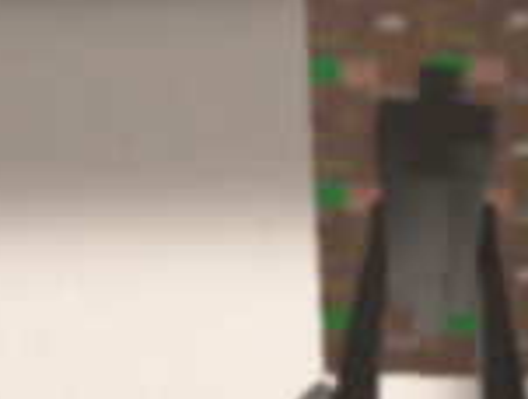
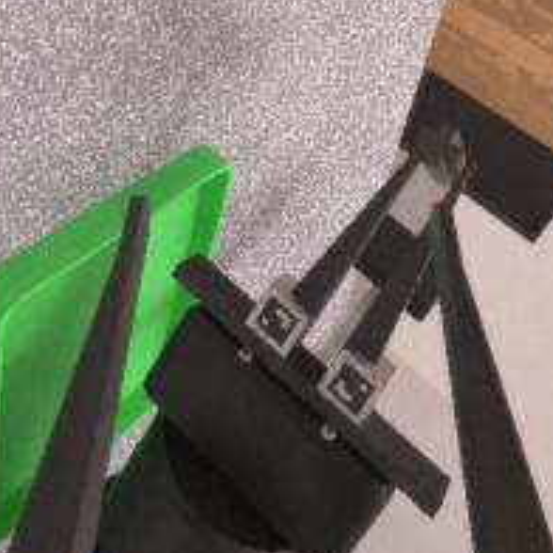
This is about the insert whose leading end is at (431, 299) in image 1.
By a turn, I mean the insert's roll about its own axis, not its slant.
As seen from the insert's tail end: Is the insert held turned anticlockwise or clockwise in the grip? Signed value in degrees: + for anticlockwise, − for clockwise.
-4

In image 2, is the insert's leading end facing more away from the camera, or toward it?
toward

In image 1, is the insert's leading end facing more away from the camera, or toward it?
away

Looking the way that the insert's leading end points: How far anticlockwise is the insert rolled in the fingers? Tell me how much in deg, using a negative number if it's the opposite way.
-4
